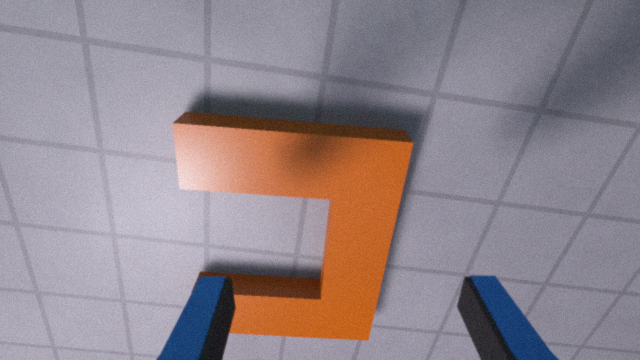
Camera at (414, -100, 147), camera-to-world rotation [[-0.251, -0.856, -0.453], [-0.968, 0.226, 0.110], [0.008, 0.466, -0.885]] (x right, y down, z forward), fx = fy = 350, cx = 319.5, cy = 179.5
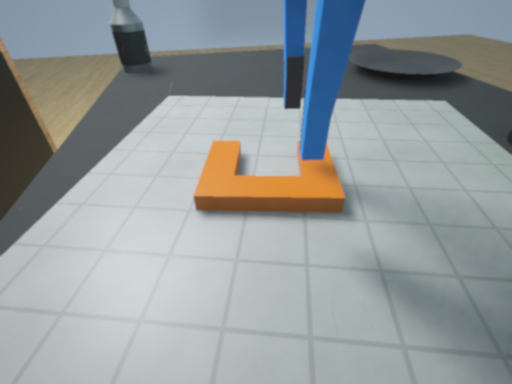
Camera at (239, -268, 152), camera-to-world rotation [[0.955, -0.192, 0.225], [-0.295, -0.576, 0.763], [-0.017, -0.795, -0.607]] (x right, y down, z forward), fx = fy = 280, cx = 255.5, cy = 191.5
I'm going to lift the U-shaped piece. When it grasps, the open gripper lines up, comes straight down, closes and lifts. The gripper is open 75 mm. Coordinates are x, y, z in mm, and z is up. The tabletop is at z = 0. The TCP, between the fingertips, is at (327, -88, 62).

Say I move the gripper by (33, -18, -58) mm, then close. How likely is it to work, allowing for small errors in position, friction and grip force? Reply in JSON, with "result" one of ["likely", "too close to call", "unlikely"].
{"result": "unlikely"}

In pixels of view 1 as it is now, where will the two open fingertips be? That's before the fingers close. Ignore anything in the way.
(274, 127) and (449, 127)

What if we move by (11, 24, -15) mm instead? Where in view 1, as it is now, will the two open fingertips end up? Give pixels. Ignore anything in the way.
(169, 250) and (377, 249)

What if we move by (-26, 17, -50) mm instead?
(240, 260) and (392, 259)

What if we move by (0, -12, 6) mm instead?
(266, 299) and (506, 298)
